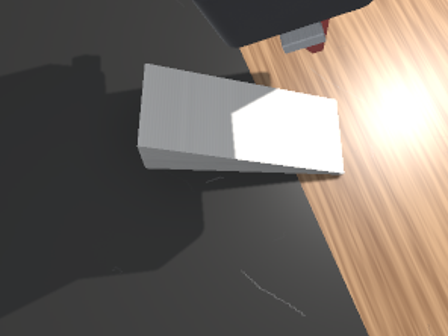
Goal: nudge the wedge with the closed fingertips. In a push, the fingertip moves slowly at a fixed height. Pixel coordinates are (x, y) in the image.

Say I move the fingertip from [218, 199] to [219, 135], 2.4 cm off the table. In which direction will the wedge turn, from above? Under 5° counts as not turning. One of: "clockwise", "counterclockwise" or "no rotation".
no rotation
